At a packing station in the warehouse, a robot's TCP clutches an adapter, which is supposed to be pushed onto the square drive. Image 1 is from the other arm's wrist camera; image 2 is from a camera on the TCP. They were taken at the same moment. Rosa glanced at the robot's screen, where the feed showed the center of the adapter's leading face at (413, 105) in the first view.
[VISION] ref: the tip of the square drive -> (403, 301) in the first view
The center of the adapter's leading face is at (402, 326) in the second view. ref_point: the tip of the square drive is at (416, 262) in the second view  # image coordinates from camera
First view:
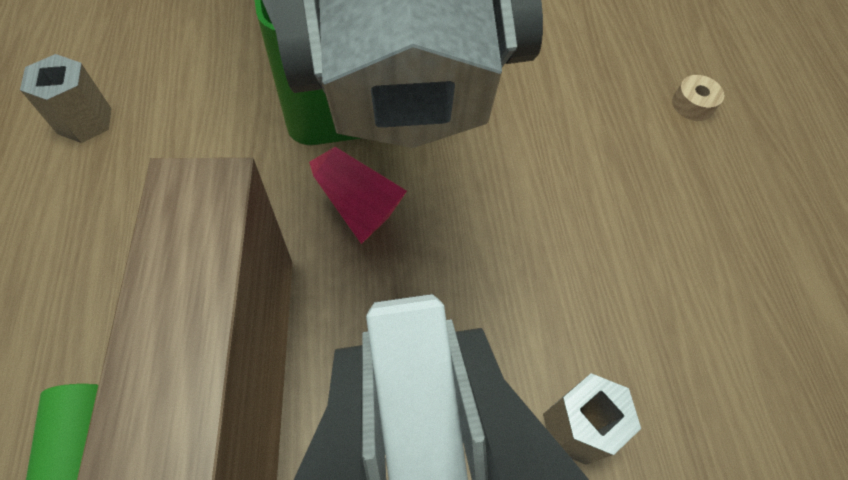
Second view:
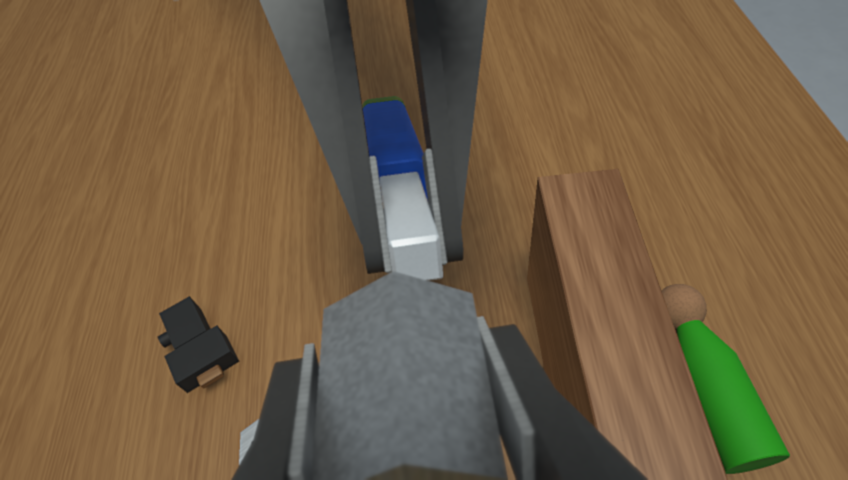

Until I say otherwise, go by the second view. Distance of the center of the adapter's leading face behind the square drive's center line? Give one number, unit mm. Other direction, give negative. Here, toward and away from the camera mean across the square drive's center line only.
-4
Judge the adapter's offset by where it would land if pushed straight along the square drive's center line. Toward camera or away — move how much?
4 mm away from the camera.
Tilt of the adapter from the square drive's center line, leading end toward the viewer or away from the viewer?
Toward
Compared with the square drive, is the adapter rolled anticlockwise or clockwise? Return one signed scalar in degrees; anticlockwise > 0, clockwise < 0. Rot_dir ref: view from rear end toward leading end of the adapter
0
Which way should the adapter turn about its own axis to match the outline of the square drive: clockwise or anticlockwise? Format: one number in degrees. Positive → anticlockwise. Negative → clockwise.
0
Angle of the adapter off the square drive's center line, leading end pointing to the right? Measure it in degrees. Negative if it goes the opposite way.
4
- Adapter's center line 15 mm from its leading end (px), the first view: (406, 28)
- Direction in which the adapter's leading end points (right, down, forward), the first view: [0.08, 0.96, -0.27]
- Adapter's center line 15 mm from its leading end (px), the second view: (406, 395)
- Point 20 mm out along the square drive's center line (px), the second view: (426, 306)
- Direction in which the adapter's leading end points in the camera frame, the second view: [-0.08, -0.68, 0.73]
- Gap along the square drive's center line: 32 mm
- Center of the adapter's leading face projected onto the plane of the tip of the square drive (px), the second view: (391, 251)
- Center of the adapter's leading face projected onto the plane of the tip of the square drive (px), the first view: (439, 298)
